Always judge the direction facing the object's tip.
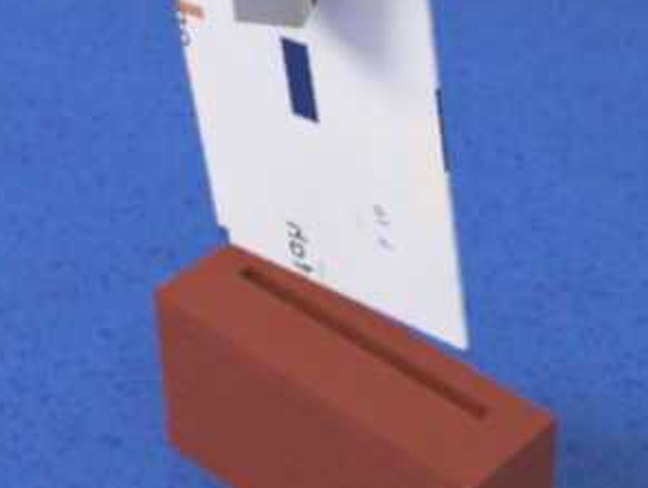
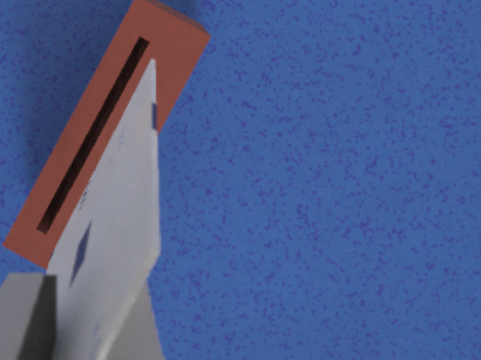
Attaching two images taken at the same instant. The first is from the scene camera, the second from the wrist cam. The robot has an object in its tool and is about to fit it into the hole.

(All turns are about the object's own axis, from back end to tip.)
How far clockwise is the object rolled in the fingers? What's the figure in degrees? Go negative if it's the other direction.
-26.6
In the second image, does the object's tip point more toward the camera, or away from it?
away
